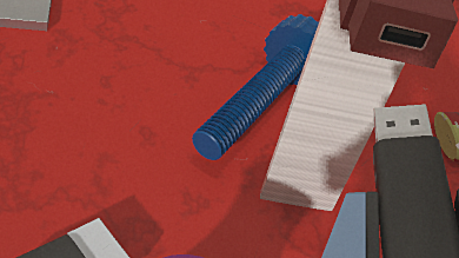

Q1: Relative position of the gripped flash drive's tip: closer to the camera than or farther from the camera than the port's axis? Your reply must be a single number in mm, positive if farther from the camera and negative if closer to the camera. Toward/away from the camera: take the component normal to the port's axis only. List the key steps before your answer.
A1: Tip at (399, 112), port at (404, 36)
Gap along the axis ≈ 30.7 mm
Pushed straight in, it lands at (387, 33)
Its miss has a component of 6.4 px closer to the camera
Scale that way ≈ 2.9 px/mm
Offset = 6.4 / 2.9 = 2.2 mm
=> -2.2
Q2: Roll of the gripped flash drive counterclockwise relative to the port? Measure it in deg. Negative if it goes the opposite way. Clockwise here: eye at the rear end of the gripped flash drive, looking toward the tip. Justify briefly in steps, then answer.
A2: Across its tip, its midline runs from (373, 114) to (425, 110)
Matched to the port, that would run from (375, 107) to (423, 116)
So it's rolled about 20° counterclockwise
=> 20
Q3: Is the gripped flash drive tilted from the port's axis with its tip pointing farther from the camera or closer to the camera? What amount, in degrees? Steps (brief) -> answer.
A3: If it were straight, the gripped flash drive would be seen about 45° from end-on
It's seen about 45° from end-on
Its rear end leans 45 - 45 = 0°
=> 0°
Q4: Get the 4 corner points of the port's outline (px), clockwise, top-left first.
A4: (385, 24), (428, 34), (422, 48), (379, 39)
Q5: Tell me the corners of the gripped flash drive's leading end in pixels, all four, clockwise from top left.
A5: (373, 107), (426, 103), (425, 117), (373, 121)
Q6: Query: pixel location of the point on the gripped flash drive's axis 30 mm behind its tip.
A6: (416, 218)
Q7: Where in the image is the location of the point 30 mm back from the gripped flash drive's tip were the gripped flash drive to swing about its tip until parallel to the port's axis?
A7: (416, 218)
